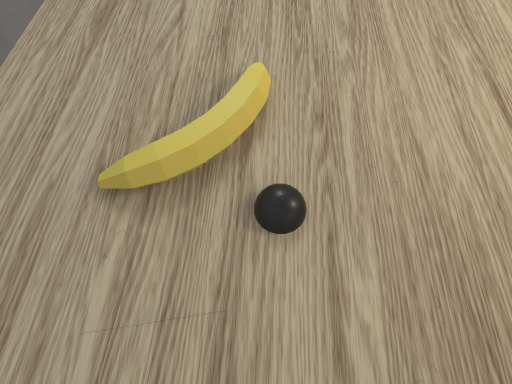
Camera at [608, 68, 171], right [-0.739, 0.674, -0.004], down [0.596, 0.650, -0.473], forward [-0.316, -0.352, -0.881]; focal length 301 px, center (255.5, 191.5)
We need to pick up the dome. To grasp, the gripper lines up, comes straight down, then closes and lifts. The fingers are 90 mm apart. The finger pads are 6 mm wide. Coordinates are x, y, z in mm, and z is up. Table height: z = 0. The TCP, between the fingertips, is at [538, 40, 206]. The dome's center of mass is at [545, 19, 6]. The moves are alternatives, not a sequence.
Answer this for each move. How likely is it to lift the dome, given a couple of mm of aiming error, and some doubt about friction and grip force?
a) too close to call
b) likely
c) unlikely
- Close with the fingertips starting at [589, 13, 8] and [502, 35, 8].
a
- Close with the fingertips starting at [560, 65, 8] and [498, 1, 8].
c
